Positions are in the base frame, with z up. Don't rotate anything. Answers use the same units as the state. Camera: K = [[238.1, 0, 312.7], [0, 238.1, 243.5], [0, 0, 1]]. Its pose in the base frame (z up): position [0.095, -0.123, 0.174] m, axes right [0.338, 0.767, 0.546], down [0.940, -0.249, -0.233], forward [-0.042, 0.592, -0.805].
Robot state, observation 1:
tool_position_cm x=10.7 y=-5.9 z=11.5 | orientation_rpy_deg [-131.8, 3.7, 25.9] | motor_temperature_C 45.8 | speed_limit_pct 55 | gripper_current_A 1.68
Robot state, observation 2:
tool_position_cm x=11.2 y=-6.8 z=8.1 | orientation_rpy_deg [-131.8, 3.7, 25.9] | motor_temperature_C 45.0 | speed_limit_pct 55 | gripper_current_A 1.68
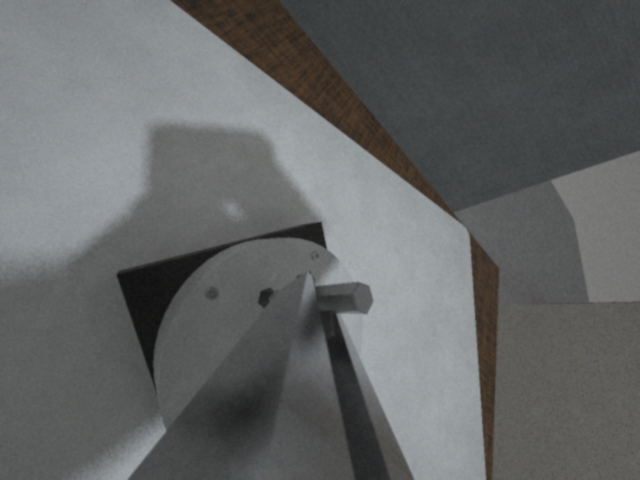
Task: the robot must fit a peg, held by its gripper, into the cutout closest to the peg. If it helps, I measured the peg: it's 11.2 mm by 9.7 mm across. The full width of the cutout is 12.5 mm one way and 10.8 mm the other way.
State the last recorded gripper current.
1.68 A

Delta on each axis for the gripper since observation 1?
x=0.5 y=-0.9 z=-3.4
